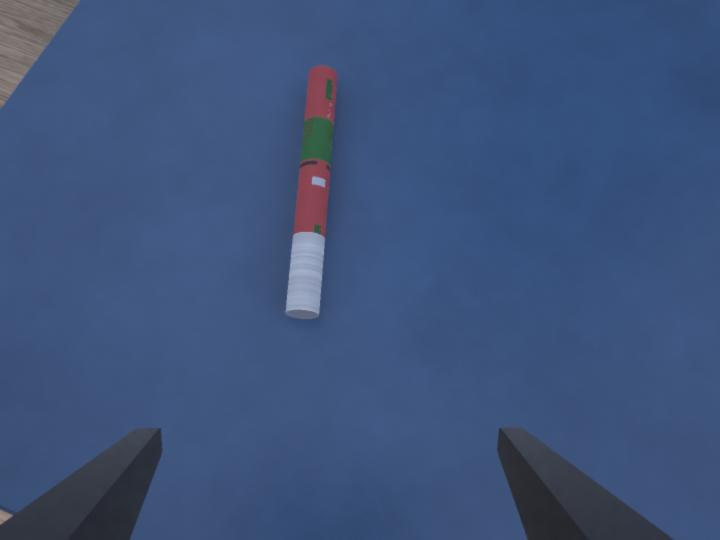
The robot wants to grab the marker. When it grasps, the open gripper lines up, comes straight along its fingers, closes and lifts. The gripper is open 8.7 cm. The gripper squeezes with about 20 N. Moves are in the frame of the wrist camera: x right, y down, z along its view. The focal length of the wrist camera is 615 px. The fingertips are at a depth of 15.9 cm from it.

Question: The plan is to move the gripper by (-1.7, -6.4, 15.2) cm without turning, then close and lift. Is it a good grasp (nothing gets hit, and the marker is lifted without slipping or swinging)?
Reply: Yes
